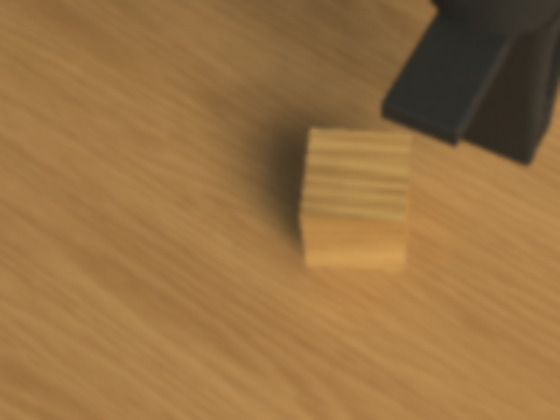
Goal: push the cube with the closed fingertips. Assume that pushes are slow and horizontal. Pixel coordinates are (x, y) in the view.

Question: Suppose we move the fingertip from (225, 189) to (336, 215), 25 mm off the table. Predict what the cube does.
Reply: It slides, and turns counterclockwise by about 35° (seen from above).
